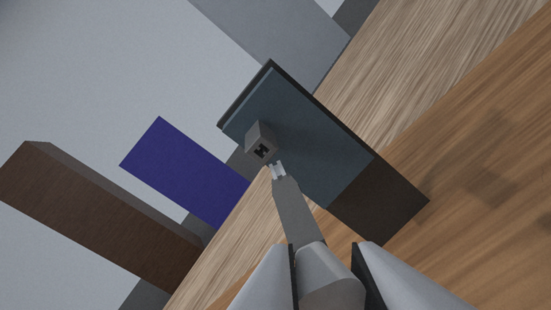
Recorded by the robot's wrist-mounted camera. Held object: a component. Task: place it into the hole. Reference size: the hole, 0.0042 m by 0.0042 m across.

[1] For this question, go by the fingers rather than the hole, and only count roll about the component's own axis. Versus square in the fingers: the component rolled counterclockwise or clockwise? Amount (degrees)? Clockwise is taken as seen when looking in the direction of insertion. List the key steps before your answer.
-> Across its leading end, its midline runs from (270, 169) to (281, 164)
Square in the fingers, that would run from (270, 167) to (282, 166)
So it's rolled about 21° counterclockwise
Answer: Counterclockwise, 21°

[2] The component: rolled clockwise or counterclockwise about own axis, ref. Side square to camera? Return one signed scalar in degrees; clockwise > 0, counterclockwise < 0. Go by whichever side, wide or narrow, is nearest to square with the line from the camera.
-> -2

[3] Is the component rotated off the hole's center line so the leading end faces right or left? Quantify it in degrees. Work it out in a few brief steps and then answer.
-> Leading end at (276, 167)
50 mm back along its center line: (326, 291)
If it were straight, that would be at (302, 278)
The difference has a component of 21.7 px right
At about 6.07 px/mm, that's 21.7 / 6.07 = 3.6 mm
Its rear end leans asin(3.6 / 50) = 4° that way, so its leading end points left
Answer: Left, 4°

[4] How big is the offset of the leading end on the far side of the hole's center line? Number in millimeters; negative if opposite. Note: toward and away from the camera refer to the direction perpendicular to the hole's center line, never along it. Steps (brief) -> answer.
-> Leading end at (276, 167), hole at (261, 151)
Gap along the axis ≈ 13.8 mm
Pushed straight in, it lands at (272, 152)
Its miss has a component of 3.7 px away from the camera
Scale that way ≈ 2.7 px/mm
Offset = 3.7 / 2.7 = 1.4 mm
Answer: 1.4

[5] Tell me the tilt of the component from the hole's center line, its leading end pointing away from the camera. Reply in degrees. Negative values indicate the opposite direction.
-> -4

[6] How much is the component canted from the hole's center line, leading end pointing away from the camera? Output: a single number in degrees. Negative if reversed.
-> -4

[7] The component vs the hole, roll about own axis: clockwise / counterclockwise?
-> Clockwise

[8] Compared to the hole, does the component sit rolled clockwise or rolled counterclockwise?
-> Clockwise
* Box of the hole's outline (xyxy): [254, 143, 269, 158]
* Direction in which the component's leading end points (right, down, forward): [-0.17, -0.38, 0.91]
